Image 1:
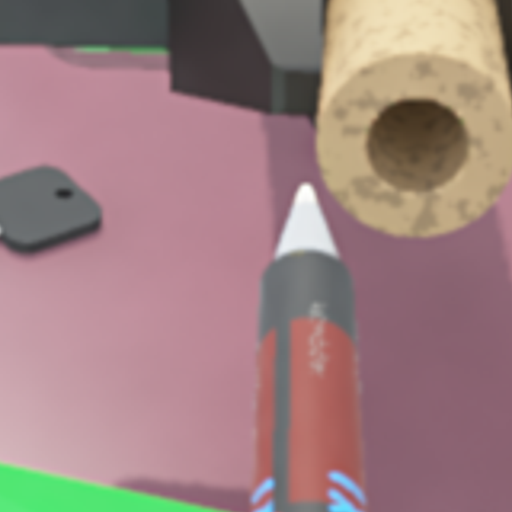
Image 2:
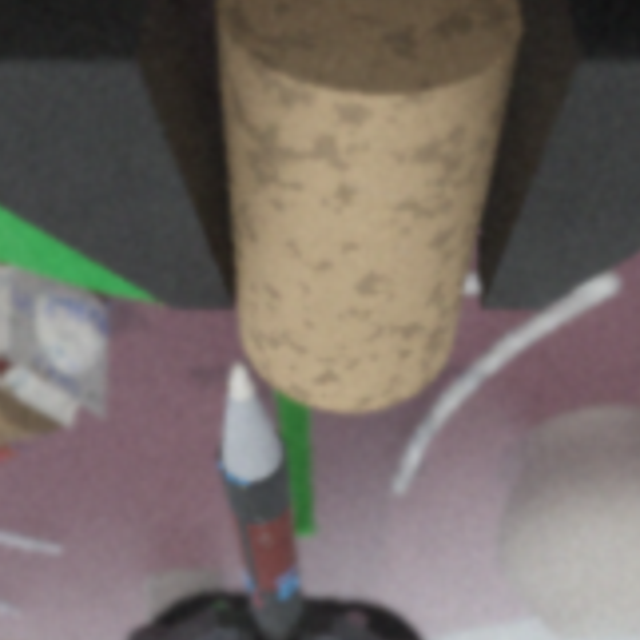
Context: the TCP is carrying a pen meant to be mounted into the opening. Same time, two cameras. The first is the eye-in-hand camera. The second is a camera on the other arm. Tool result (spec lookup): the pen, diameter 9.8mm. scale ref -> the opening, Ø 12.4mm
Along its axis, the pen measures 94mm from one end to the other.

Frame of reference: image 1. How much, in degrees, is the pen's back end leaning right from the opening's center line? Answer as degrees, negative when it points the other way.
2

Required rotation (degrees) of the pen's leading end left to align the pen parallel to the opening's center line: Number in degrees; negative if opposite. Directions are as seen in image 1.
-2

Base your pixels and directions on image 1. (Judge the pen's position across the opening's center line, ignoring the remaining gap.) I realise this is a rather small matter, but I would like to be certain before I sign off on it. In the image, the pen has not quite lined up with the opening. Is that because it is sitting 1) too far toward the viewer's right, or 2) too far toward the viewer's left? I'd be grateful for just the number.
2
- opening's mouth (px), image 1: x=417, y=147
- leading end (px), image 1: x=305, y=188
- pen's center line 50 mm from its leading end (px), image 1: x=308, y=448
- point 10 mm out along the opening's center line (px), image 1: x=419, y=183
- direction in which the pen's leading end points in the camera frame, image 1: [-0.04, -0.57, 0.82]
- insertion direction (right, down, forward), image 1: [0.00, -0.55, 0.83]
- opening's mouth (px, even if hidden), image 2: x=347, y=319
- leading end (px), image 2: x=237, y=366
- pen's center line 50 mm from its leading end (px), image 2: x=265, y=532
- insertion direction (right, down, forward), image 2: [0.05, -0.61, -0.79]
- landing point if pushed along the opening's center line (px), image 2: x=232, y=310
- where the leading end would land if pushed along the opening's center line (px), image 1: x=309, y=148

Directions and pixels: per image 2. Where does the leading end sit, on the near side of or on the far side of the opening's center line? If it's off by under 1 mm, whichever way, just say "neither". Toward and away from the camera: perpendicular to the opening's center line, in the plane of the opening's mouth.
far side
